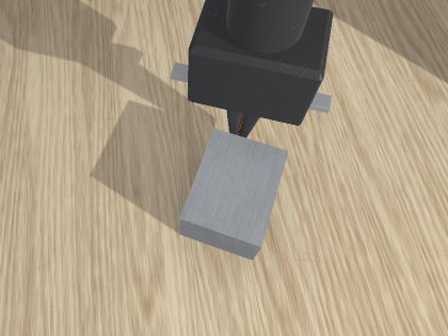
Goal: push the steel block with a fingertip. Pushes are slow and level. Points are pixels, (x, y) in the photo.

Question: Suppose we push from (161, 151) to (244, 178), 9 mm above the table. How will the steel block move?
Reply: It slides, and turns clockwise by about 35° (seen from above).
